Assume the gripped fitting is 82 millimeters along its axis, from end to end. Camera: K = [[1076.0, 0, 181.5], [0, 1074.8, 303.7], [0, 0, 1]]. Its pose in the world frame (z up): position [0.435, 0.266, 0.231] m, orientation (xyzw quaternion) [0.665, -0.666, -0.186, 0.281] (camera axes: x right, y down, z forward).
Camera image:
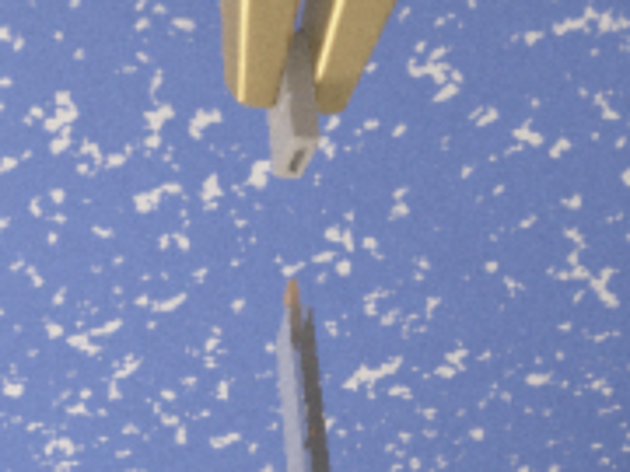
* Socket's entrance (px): (296, 160)
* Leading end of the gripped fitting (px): (289, 288)
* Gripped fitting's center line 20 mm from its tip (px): (300, 395)
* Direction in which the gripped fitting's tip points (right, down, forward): [-0.03, -0.85, 0.53]
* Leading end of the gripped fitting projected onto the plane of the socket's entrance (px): (282, 215)
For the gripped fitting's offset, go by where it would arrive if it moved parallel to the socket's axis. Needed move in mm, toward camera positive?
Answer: 15.7 mm
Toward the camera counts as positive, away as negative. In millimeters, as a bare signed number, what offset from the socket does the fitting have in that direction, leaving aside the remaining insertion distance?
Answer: -15.7
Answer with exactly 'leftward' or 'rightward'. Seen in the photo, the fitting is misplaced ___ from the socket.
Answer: leftward
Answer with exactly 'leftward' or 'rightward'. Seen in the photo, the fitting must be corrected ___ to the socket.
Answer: rightward
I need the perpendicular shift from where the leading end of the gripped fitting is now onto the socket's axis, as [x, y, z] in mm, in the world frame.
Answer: [14.8, 0.4, 6.2]
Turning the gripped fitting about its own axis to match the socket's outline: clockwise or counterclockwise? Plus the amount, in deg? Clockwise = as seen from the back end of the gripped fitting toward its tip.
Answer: Hard to tell from this view: somewhere between 25° clockwise and 7° counterclockwise. I'd look again from closer, or from another side.
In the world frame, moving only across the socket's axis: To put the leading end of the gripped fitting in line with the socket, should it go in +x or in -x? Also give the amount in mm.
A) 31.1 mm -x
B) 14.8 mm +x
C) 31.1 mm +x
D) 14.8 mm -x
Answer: B
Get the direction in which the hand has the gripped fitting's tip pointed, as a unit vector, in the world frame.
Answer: [0.33, -0.07, -0.94]
